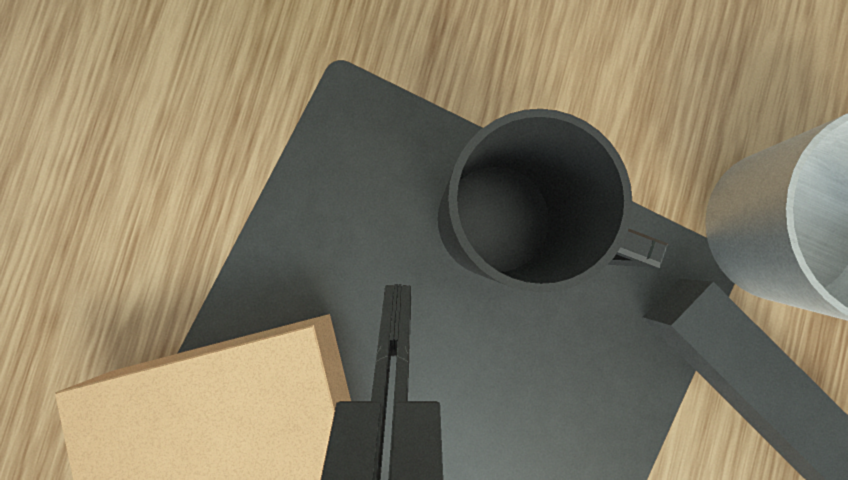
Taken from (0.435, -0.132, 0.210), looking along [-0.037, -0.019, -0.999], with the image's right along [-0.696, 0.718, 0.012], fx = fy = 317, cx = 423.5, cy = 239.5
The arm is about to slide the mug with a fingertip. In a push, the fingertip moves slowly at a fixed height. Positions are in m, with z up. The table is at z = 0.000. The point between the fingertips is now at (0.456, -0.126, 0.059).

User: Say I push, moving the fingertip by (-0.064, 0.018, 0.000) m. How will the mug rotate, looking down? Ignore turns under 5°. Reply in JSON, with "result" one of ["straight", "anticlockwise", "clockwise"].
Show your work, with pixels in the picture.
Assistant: The push goes from (398, 292) to (519, 222).
In the picture, it goes mostly right.
The center of mass is at (519, 217). Projected to the push's height, it's at (535, 211).
The push's line passes through the center of mass.
Pushing right, through the center of mass, slides it with almost no turn.
Answer: {"result": "straight"}

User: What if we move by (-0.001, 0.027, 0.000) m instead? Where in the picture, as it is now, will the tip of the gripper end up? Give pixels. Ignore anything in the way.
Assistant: (441, 331)

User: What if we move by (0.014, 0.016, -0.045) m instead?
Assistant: (406, 317)

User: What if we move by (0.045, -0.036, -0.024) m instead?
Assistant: (295, 301)

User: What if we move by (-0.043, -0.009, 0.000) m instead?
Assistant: (447, 214)

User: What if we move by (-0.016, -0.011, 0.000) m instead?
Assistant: (406, 252)

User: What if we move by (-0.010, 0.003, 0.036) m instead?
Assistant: (416, 289)
